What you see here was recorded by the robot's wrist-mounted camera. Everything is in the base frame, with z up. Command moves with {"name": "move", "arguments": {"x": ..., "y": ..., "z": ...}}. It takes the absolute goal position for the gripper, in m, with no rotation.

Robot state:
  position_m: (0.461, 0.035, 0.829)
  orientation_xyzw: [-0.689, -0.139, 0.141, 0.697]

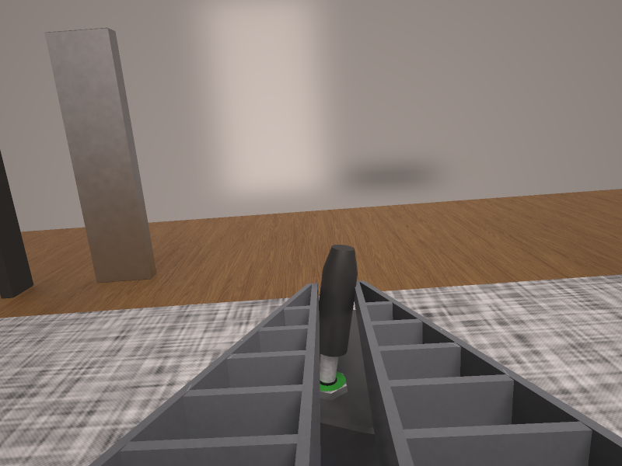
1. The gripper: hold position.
{"name": "move", "arguments": {"x": 0.461, "y": 0.035, "z": 0.829}}

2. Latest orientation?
[-0.689, -0.139, 0.141, 0.697]
